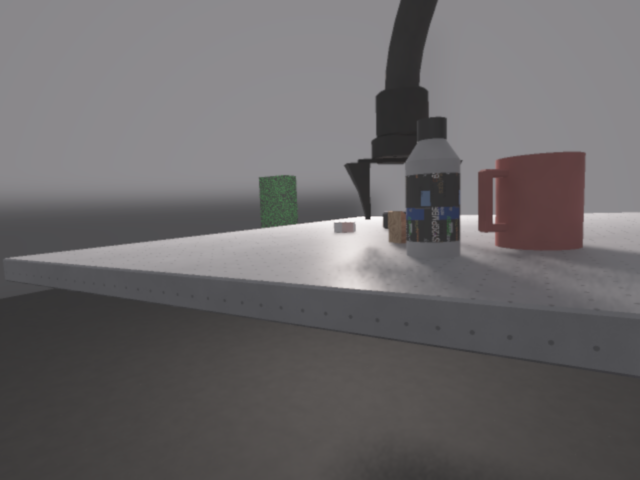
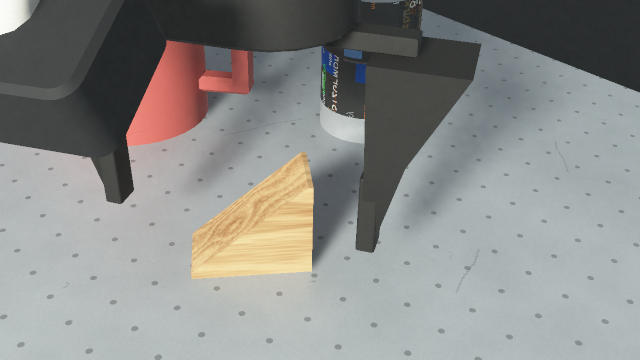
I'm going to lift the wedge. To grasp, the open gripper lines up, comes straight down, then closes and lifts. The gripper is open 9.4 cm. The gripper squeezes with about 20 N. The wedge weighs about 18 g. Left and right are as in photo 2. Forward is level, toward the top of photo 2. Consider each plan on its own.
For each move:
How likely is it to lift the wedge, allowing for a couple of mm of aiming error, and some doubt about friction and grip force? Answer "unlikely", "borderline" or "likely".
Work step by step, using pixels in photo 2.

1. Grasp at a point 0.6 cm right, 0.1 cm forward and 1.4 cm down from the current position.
Open fingertips: (147, 224) and (370, 268)
Their height above the table: 1.7 cm
Way in: clear.
The fingers overlap it by 1.1 cm from their tips.
They meet a corner or a slope.
That's too steep for friction to hold.
Answer: unlikely

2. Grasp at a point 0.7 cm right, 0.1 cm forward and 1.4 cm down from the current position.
Open fingertips: (151, 223) and (375, 268)
Their height above the table: 1.7 cm
Way in: clear.
The fingers overlap it by 1.2 cm from their tips.
They meet a corner or a slope.
That's too steep for friction to hold.
Answer: unlikely
